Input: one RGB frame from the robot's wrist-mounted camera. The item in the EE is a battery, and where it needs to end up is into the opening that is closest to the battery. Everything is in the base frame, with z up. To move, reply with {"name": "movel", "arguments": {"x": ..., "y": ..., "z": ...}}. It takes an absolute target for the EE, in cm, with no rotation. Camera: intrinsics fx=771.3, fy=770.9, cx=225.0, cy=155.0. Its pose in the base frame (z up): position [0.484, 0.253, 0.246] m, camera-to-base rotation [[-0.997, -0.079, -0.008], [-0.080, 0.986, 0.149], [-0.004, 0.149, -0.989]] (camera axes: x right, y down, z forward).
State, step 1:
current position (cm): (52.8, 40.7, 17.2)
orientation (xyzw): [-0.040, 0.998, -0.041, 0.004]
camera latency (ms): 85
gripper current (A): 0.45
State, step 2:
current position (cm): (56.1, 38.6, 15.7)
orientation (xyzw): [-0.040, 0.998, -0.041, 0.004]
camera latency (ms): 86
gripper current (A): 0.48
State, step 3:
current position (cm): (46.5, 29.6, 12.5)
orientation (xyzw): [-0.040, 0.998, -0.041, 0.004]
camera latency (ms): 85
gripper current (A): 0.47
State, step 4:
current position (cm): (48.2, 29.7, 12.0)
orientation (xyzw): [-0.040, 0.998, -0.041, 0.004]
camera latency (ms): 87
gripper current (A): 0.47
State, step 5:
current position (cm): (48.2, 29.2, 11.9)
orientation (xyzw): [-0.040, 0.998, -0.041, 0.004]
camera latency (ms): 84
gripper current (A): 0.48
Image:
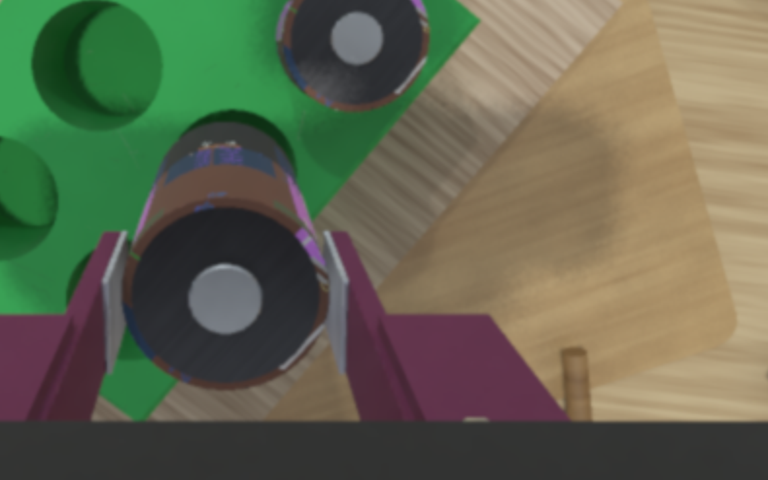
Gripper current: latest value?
0.48 A
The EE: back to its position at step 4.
{"name": "movel", "arguments": {"x": 48.2, "y": 29.7, "z": 12.0}}
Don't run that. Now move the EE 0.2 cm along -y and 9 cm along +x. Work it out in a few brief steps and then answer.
Now at (48.2, 29.2, 11.9)
Move by (9.0, -0.2, 0.0)
x: 48.2 + 9.0 = 57.2
y: 29.2 - 0.2 = 29.0
z: 11.9 + 0.0 = 11.9
So: {"name": "movel", "arguments": {"x": 57.2, "y": 29.0, "z": 11.9}}
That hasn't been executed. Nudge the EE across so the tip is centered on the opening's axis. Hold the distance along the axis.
{"name": "movel", "arguments": {"x": 48.0, "y": 29.1, "z": 11.9}}
